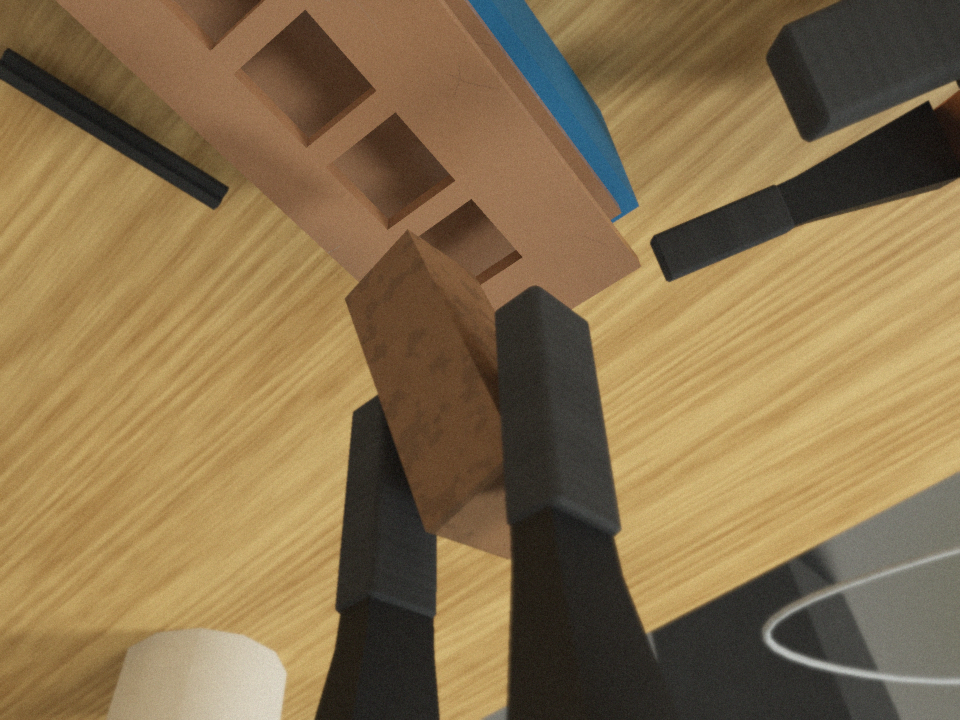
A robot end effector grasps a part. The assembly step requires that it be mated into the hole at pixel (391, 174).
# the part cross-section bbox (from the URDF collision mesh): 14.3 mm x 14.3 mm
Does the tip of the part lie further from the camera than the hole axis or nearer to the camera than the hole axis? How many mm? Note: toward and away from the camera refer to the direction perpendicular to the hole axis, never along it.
further, 7.5 mm

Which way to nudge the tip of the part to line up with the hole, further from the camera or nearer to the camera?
nearer

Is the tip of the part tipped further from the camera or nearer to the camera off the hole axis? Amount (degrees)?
0°

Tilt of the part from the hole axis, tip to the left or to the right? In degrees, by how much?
left, 16°

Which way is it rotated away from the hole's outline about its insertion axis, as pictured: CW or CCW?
CCW

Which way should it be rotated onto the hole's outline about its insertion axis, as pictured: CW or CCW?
CW

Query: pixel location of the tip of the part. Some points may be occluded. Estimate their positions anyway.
[409, 283]

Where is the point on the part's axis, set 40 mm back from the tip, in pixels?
[499, 479]

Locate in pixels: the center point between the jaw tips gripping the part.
[463, 369]

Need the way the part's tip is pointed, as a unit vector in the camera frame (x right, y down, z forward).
[-0.33, -0.64, 0.70]

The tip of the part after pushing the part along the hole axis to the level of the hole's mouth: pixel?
[412, 216]

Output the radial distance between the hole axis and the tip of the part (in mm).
8.5 mm
